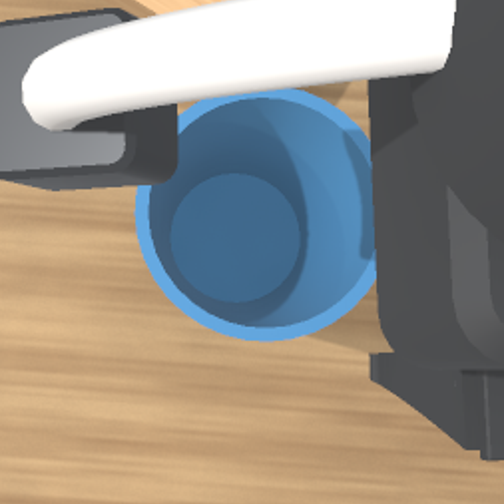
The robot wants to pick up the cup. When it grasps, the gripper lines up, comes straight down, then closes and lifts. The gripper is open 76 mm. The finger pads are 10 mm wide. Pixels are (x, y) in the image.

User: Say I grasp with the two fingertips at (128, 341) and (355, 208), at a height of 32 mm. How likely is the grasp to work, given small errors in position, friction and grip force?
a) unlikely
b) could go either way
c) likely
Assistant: b
